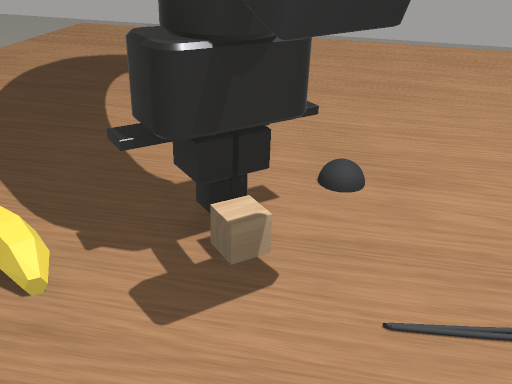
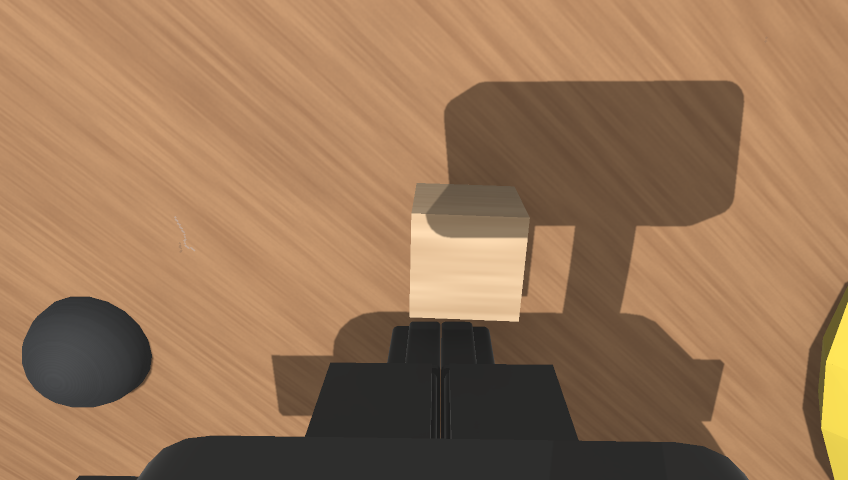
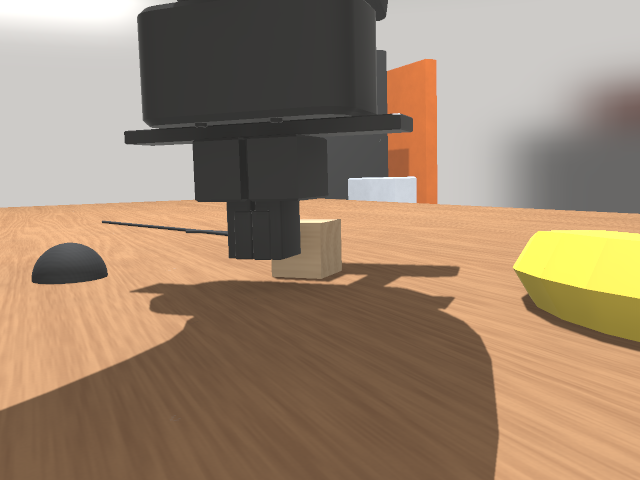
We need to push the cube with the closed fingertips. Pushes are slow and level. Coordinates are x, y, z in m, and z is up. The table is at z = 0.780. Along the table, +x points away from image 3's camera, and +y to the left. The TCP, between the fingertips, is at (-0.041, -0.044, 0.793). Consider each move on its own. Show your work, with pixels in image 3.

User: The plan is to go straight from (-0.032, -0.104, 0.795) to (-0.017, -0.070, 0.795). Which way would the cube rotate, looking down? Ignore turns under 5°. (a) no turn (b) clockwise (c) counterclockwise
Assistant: Center of mass: (306, 247)
Path: (400, 243) to (325, 242)
The line of the push goes through the center of mass.
That leaves almost no lever to turn it.
Answer: a

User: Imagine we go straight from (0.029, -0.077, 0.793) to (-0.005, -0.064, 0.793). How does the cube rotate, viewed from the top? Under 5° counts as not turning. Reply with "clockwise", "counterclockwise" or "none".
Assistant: Center of mass: (306, 247)
Path: (337, 238) to (312, 246)
The line of the push goes through the center of mass.
That leaves almost no lever to turn it.
Answer: none

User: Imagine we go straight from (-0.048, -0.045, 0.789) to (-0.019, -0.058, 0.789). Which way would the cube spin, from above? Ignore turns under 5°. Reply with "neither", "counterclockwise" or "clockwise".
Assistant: Center of mass: (306, 247)
Path: (268, 265) to (300, 256)
The line of the push goes through the center of mass.
That leaves almost no lever to turn it.
Answer: neither
